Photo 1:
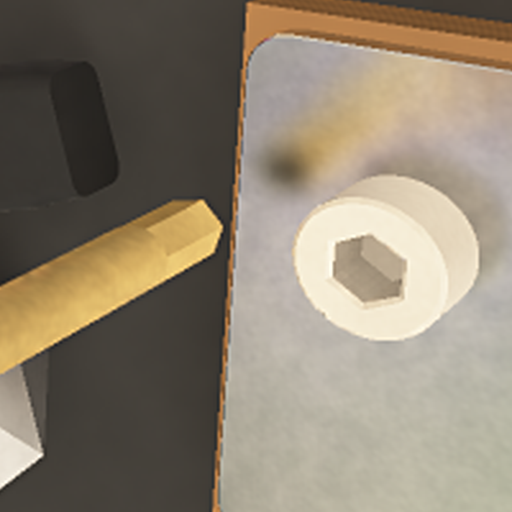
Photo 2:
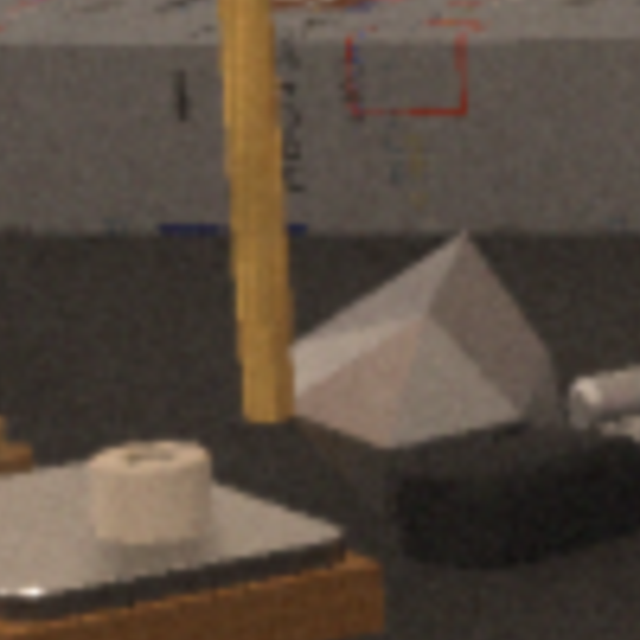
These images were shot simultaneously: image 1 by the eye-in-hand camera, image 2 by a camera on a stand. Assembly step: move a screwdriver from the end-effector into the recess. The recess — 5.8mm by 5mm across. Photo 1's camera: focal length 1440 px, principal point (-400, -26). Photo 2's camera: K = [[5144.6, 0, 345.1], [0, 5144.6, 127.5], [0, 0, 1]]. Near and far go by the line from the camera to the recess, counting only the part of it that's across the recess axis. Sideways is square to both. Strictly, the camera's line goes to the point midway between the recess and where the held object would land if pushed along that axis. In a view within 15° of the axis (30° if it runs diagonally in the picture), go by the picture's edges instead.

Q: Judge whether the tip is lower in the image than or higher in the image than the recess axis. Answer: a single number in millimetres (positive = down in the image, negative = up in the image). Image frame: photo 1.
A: -9.7

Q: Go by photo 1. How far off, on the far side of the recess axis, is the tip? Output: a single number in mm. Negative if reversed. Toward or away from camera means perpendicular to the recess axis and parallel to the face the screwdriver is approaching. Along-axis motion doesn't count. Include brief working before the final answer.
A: Photo 1: tip at (194, 225), recess at (365, 270)
Photo 2: tip at (270, 418), recess at (149, 455)
Let g be the gap along the axis, d the offset away from photo 1's camera, and s the offset downward in photo 1
s ≈ -9.7 mm
In photo 1 it looks 7.6 mm out along the axis: 0.48 g + 0.88 d + 0.07 s = 7.6
In photo 2 it looks 2.7 mm out along the axis: 0.98 g + 0.2 d + 0.07 s = 2.7
Solving: g = 1.7 mm, d = 8.5 mm
Answer: 8.5

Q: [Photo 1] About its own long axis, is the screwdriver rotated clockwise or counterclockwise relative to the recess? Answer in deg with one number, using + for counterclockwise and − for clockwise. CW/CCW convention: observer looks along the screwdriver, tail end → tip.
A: -14

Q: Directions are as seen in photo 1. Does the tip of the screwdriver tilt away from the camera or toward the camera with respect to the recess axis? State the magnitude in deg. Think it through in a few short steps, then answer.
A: If it were straight, the screwdriver would be seen about 32° from end-on
It's seen about 30° from end-on
Its tail end leans 32 - 30 = 2° toward the camera, so its tip points away from the camera
Answer: Away, 2°
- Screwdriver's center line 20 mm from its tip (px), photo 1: (70, 292)
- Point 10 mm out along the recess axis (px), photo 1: (311, 310)
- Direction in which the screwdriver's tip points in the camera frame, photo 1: [0.74, -0.13, 0.66]
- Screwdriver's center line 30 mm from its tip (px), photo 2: (251, 112)
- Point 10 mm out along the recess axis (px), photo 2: (142, 352)
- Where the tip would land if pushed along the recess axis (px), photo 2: (271, 435)
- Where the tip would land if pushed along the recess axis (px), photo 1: (204, 220)

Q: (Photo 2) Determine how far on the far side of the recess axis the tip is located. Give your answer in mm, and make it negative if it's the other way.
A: 5.2

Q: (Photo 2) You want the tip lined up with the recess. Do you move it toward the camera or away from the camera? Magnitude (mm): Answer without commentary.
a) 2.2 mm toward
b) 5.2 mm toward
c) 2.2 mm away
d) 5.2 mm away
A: b
